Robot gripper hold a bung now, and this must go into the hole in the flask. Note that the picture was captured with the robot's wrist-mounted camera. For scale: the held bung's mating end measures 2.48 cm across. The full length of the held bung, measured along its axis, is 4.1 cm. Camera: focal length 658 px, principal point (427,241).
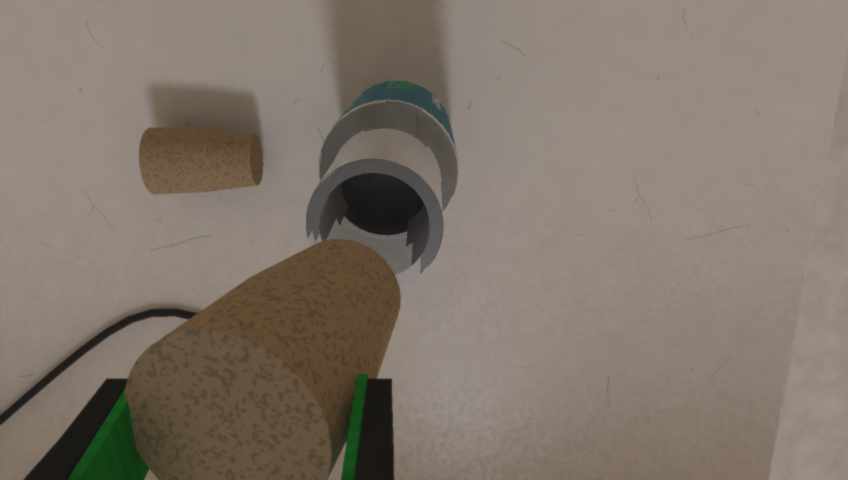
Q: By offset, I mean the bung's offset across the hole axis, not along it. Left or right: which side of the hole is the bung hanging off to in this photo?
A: left
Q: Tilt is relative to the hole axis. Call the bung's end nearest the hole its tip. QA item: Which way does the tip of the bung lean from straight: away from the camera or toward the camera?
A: The tip leans 4° toward the camera.
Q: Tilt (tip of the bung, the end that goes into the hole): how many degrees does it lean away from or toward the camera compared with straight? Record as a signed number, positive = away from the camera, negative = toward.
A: -4°
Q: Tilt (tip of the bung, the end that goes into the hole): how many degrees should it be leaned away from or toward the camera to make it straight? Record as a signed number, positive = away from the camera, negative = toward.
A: 4°
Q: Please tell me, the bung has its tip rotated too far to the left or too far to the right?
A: Too far to the right.
